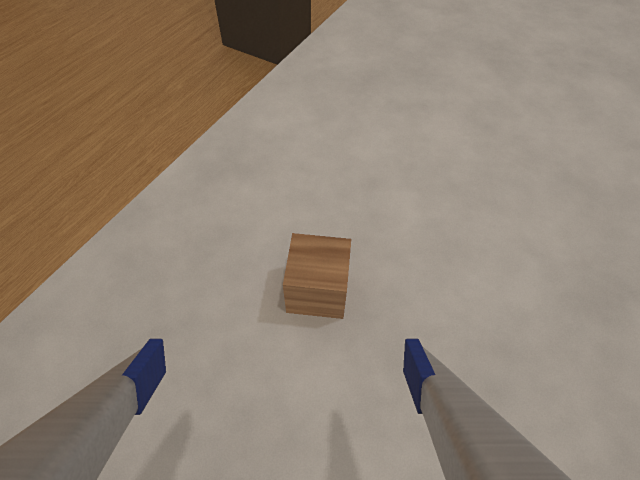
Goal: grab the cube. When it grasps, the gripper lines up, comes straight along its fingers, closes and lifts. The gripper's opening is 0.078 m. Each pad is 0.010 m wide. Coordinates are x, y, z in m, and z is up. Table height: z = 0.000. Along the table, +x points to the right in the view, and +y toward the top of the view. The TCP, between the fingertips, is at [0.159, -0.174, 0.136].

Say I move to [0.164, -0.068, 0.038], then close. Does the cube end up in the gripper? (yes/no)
yes
